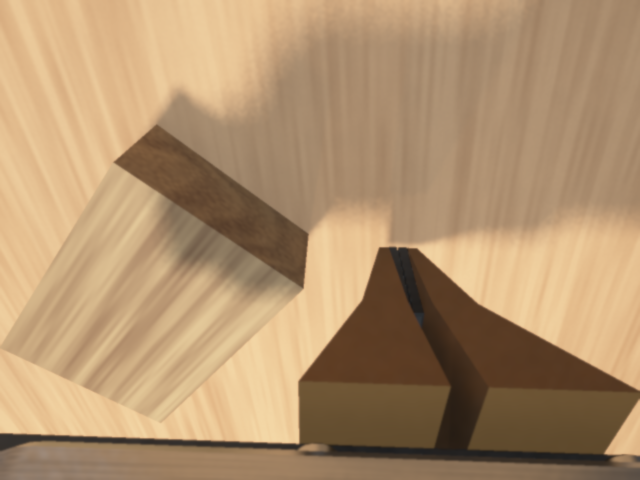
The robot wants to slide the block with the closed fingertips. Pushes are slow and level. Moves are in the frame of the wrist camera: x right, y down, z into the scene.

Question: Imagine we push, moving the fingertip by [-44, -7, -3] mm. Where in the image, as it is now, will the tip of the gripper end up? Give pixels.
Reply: [209, 237]

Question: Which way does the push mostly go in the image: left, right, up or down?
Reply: left

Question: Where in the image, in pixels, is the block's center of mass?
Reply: [158, 289]

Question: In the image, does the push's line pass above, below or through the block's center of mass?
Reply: Above it

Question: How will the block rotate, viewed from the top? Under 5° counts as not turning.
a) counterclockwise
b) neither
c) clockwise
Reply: a
